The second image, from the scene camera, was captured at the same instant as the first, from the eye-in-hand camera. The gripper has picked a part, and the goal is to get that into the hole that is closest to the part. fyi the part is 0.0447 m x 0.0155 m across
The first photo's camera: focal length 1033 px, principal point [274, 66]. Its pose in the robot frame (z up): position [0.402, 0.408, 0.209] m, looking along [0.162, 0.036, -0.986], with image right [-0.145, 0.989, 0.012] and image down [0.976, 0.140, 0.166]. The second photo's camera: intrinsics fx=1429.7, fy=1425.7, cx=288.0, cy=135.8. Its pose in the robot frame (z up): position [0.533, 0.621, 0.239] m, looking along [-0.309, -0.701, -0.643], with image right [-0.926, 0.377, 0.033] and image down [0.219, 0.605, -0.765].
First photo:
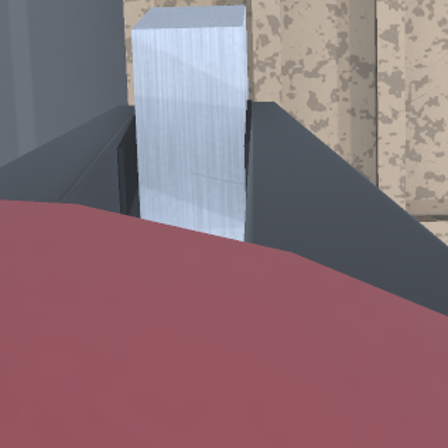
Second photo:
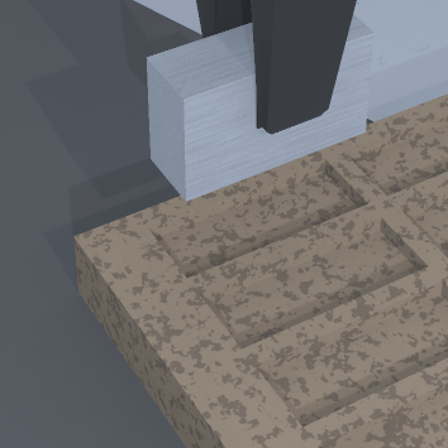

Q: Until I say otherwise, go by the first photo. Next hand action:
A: It's lined up and straight, so slide it straight in.
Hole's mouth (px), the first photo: [206, 107]
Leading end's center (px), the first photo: [203, 138]
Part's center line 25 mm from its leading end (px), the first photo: [194, 179]
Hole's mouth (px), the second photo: [259, 215]
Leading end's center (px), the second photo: [259, 145]
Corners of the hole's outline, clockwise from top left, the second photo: [147, 227], [325, 159], [368, 203], [186, 278]
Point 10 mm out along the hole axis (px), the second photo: [260, 182]
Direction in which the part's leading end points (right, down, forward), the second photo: [-0.03, 0.76, 0.64]
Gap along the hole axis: 21.5 mm
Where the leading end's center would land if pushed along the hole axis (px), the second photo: [257, 218]
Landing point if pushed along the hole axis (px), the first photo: [209, 111]
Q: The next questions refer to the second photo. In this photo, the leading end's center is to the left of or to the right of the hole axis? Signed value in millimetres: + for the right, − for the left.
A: -0.4
